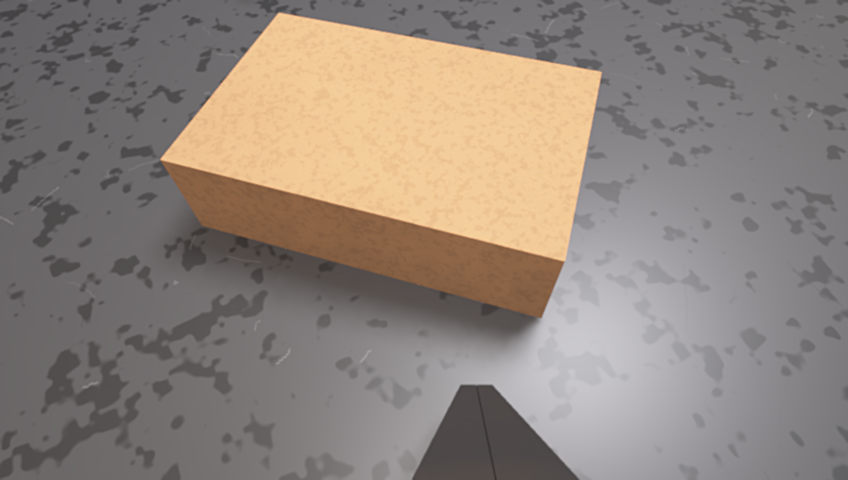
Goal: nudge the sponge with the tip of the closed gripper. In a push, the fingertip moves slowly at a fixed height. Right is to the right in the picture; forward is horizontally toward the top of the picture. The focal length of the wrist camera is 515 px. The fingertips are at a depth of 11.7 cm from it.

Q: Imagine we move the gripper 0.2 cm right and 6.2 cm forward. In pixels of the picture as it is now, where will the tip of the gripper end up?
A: [471, 188]

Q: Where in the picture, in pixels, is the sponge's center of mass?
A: [397, 150]

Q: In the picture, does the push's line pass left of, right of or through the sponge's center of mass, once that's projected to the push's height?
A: Right of it

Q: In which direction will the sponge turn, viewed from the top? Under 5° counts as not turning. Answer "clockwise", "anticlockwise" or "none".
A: anticlockwise

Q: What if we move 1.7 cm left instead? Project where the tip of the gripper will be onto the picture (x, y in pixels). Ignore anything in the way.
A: [401, 398]

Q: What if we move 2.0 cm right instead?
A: [566, 397]
